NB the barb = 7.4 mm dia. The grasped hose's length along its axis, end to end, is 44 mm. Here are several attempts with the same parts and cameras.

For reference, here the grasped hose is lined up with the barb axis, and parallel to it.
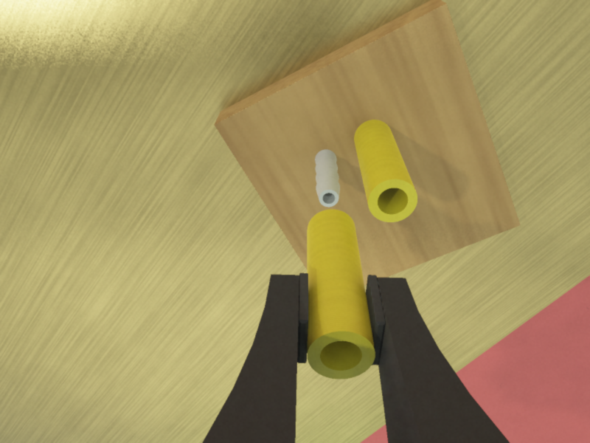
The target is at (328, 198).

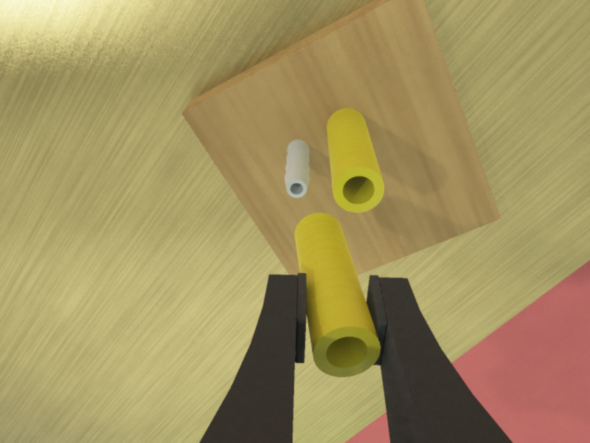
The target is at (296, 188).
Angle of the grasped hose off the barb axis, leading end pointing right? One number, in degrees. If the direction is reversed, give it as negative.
-6

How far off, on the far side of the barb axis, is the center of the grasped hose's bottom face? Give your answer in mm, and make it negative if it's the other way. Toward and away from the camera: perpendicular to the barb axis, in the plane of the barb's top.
6

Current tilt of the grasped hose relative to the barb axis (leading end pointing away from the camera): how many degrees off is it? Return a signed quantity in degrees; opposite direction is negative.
3
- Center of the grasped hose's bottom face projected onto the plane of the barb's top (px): (317, 207)
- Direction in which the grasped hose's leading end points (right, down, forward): [-0.09, -0.48, 0.87]

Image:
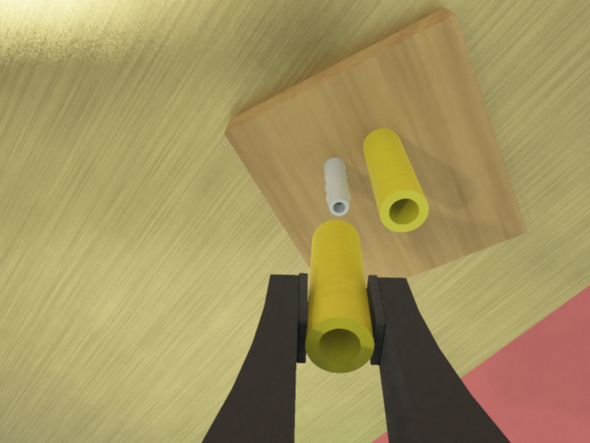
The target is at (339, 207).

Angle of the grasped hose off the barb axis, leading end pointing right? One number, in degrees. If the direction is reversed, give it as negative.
1

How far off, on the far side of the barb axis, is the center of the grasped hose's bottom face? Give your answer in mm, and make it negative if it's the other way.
1

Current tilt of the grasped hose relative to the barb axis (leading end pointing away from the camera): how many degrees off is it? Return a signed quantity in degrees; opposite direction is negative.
8
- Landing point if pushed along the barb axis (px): (333, 209)
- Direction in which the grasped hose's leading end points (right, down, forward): [0.05, -0.40, 0.91]

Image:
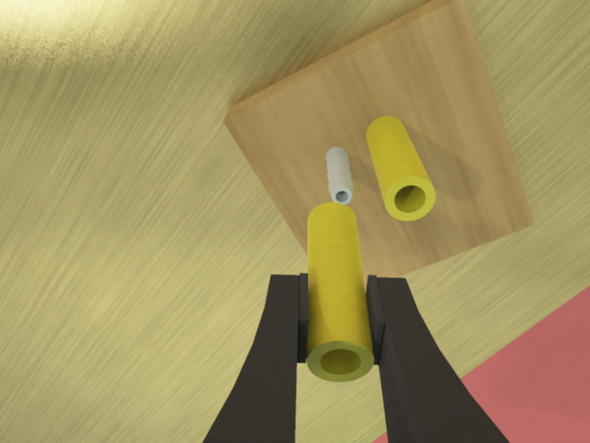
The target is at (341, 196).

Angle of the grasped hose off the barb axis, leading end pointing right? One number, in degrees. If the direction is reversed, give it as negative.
1

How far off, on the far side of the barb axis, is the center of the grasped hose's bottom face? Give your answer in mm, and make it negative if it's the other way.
-1

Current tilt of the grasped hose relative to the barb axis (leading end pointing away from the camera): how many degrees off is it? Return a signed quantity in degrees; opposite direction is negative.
-5
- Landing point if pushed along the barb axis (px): (329, 195)
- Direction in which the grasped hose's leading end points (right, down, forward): [0.01, -0.60, 0.80]

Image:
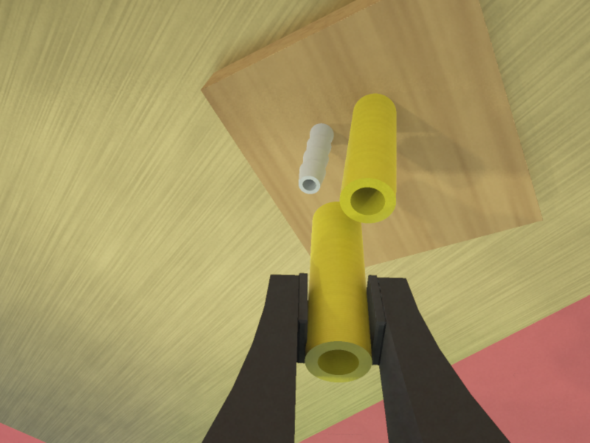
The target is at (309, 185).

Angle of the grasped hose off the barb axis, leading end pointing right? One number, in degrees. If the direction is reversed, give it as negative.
-6

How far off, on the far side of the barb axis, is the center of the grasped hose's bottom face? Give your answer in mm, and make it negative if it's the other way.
5

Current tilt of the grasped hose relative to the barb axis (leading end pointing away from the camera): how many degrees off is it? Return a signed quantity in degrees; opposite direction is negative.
2
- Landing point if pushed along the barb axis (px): (339, 205)
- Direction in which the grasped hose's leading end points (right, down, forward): [0.05, -0.61, 0.79]

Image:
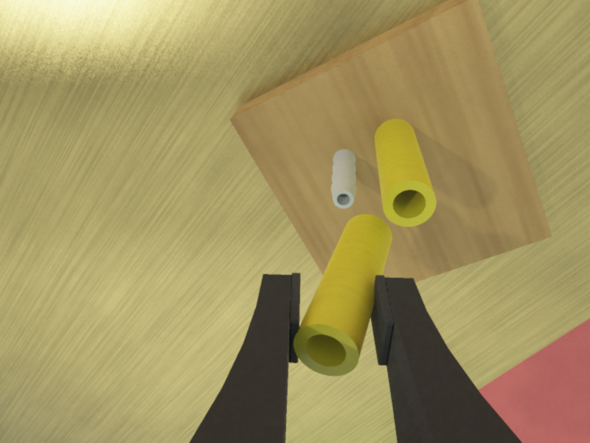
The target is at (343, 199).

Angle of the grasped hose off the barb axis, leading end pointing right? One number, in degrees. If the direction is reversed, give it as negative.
12

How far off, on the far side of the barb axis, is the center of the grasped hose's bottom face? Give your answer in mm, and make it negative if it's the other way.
5

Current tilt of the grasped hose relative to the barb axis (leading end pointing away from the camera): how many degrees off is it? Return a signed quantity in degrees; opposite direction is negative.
2
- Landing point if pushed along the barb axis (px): (366, 213)
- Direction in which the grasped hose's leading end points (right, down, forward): [0.29, -0.47, 0.83]

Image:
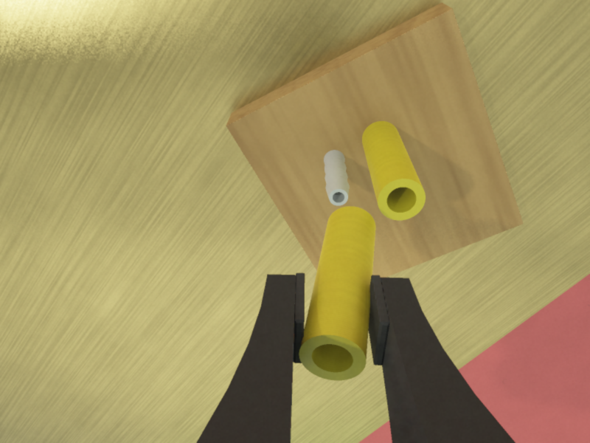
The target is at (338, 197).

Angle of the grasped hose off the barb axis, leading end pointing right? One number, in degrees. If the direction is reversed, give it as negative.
9

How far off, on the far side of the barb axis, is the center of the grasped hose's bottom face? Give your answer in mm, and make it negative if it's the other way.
-3

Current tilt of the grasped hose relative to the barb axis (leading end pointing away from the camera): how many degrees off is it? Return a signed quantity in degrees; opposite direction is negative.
-1
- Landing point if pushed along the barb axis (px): (345, 188)
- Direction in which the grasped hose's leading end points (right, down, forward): [0.16, -0.56, 0.81]
